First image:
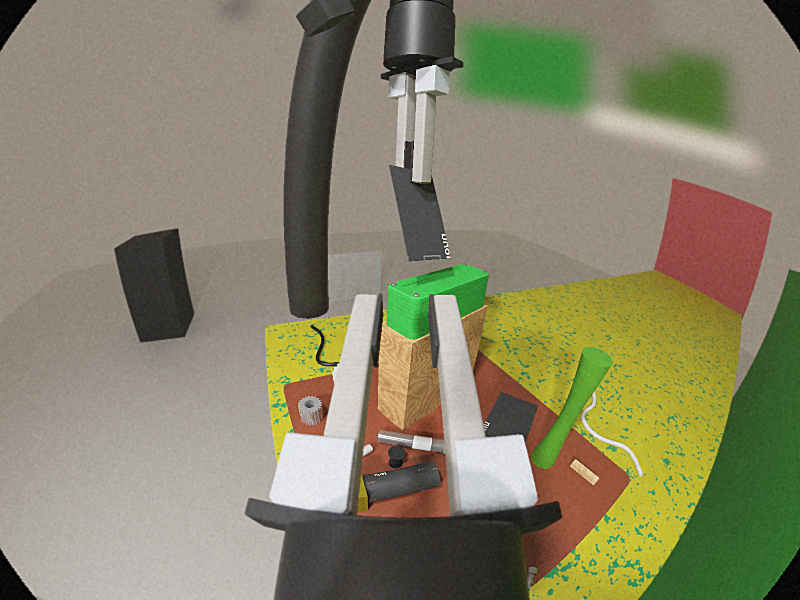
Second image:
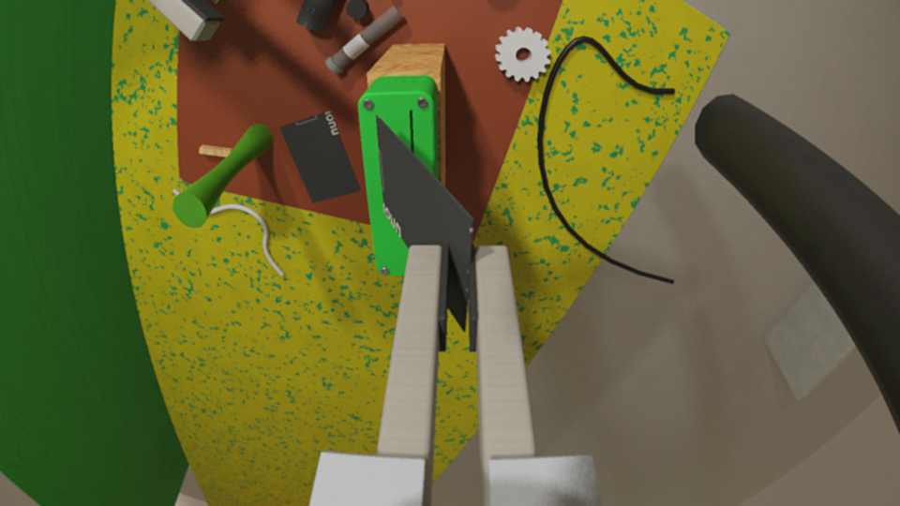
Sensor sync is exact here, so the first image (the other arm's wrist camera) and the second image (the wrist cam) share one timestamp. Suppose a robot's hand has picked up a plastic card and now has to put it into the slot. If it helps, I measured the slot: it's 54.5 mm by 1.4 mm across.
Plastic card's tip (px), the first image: (431, 259)
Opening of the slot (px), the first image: (423, 279)
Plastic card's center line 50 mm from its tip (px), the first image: (419, 205)
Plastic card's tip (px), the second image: (380, 166)
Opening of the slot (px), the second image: (413, 158)
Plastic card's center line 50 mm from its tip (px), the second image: (423, 223)
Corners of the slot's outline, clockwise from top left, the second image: (409, 112), (412, 111), (416, 201), (413, 201)
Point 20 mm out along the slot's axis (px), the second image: (409, 175)
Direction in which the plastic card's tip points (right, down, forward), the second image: [-0.46, -0.60, 0.66]
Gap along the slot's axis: 24.7 mm
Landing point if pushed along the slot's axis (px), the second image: (387, 146)
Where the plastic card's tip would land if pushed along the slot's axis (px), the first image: (428, 286)

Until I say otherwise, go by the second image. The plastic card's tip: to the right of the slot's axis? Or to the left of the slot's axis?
Left

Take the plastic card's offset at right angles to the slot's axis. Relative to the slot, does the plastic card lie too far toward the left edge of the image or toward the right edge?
It lies too far toward the left edge.

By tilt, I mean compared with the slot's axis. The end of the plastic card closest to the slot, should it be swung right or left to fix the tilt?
It should be swung right.

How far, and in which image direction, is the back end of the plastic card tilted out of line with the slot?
28° to the right

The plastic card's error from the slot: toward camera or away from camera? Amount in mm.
Toward camera, 2.8 mm.

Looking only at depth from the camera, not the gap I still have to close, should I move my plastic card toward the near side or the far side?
Toward the far side.

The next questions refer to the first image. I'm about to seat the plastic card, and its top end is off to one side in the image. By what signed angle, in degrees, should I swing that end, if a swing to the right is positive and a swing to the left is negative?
17°

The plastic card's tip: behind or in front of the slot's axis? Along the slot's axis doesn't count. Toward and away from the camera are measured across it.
In front
